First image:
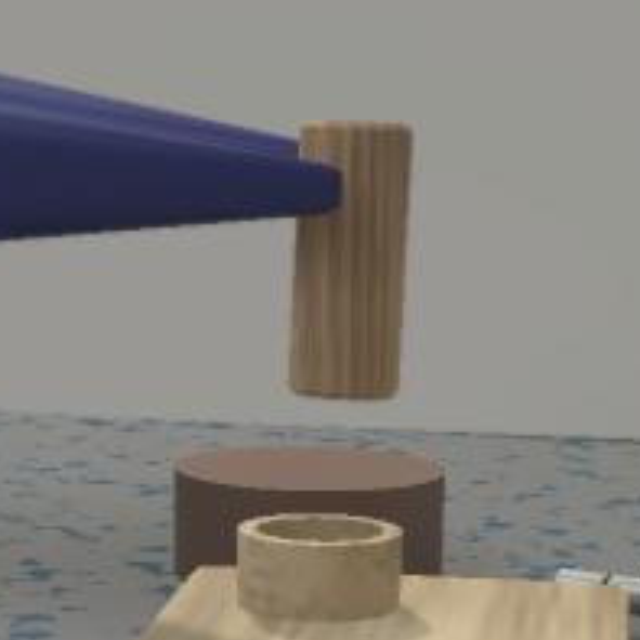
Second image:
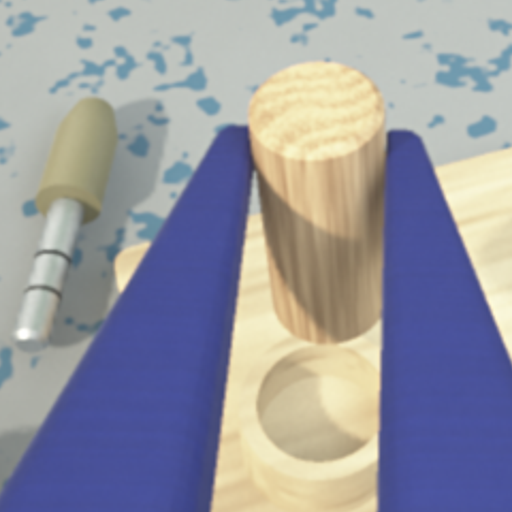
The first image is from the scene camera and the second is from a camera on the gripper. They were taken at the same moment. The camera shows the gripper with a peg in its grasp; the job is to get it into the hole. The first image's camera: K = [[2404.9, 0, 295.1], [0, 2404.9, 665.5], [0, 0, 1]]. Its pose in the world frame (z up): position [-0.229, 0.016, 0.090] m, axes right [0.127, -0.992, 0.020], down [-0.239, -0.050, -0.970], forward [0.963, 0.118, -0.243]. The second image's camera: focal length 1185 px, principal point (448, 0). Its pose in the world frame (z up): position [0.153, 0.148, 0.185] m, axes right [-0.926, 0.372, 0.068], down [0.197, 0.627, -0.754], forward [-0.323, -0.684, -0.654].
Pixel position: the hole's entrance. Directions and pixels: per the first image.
(320, 529)
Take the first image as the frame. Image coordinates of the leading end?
(342, 395)
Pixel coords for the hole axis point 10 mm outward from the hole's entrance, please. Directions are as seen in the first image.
(321, 463)
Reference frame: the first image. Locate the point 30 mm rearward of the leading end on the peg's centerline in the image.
(353, 188)
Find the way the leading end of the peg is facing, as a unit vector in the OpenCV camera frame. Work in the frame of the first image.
[-0.05, 0.98, 0.20]
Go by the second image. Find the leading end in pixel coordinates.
(331, 298)
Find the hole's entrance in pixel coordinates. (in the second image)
(322, 400)
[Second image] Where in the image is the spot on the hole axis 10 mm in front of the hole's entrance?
(321, 364)
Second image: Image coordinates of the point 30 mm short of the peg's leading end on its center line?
(320, 155)
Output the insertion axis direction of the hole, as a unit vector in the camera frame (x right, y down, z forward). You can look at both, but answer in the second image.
[-0.07, 0.75, 0.65]
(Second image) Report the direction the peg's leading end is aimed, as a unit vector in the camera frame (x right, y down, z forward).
[-0.02, 0.76, 0.65]
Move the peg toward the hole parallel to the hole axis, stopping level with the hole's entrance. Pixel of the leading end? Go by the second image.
(330, 378)
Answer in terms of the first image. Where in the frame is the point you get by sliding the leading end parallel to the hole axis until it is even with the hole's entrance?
(339, 533)
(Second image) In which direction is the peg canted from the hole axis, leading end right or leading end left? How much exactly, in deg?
right, 3°
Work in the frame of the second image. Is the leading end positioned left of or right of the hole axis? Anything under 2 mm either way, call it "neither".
neither
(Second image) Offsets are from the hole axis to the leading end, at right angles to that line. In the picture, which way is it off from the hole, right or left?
right
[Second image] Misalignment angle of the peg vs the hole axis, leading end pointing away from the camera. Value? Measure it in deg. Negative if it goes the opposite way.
-1
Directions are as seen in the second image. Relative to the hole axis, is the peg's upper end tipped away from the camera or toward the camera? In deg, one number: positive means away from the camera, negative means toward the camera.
+1
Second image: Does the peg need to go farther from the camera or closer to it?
Closer to the camera, by 3.8 mm.
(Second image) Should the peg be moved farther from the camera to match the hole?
No
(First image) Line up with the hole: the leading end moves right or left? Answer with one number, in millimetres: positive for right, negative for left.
-2.9
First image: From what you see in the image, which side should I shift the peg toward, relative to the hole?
The left
